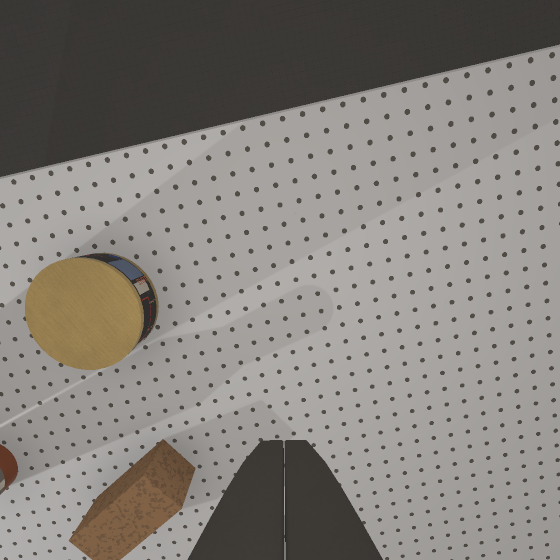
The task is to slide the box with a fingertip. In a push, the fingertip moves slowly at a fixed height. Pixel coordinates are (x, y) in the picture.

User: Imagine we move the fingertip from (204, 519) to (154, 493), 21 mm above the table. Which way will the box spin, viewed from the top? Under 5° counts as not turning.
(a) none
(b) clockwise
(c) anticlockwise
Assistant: c
